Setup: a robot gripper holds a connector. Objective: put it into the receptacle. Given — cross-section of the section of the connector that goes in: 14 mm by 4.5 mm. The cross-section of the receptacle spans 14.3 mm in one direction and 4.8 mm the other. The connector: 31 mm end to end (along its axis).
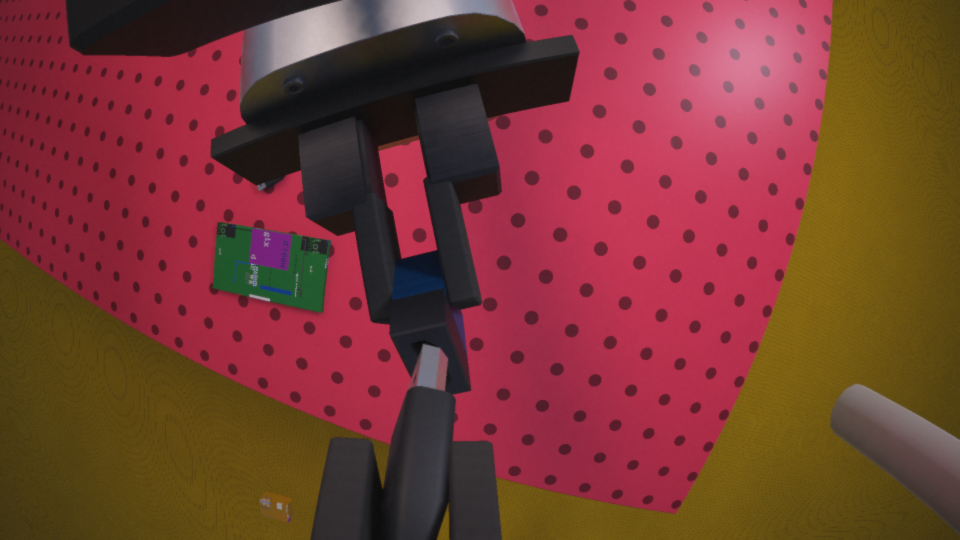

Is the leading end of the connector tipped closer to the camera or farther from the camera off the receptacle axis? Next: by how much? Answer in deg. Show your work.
Leading end at (427, 371)
20 mm back along its center line: (413, 482)
If it were straight, that would be at (431, 478)
The difference has a component of 5.3 px farther from the camera
At about 3.23 px/mm, that's 5.3 / 3.23 = 1.6 mm
Its back end leans asin(1.6 / 20) = 5° that way, so its leading end points closer to the camera
Final answer: Closer, 5 deg

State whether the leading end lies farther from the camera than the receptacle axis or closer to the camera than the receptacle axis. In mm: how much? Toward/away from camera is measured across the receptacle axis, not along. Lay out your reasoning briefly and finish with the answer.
Leading end at (427, 371), receptacle at (433, 366)
Gap along the axis ≈ 7.6 mm
Pushed straight in, it lands at (427, 340)
Its miss has a component of 26.5 px closer to the camera
Scale that way ≈ 3.75 px/mm
Offset = 26.5 / 3.75 = 7.1 mm
Final answer: Closer, 7.1 mm

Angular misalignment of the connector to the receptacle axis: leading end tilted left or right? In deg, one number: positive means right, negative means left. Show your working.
Leading end at (427, 371)
20 mm back along its center line: (413, 482)
If it were straight, that would be at (431, 478)
The difference has a component of 18.7 px left
At about 7.24 px/mm, that's 18.7 / 7.24 = 2.6 mm
Its back end leans asin(2.6 / 20) = 7° that way, so its leading end points right
Final answer: 7

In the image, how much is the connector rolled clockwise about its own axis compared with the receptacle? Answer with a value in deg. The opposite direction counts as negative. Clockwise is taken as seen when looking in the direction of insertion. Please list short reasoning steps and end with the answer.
Across its leading end, its midline runs from (414, 368) to (440, 374)
Matched to the receptacle, that would run from (414, 372) to (440, 370)
So it's rolled about 30° clockwise
Final answer: 30

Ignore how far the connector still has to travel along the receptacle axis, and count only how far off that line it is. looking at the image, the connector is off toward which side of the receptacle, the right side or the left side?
the left side

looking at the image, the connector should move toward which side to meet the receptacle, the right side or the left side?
the right side
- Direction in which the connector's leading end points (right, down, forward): [0.03, -0.64, 0.77]
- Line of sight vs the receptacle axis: 48 deg
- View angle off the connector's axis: 54 deg
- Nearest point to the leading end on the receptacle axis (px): (434, 397)
